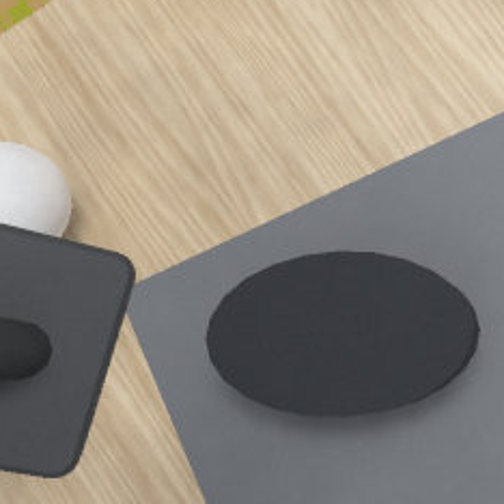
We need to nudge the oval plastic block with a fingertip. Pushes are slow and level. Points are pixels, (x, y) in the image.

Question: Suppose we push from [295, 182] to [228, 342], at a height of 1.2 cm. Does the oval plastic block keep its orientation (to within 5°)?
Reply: No.

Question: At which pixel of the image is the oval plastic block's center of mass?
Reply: [346, 334]
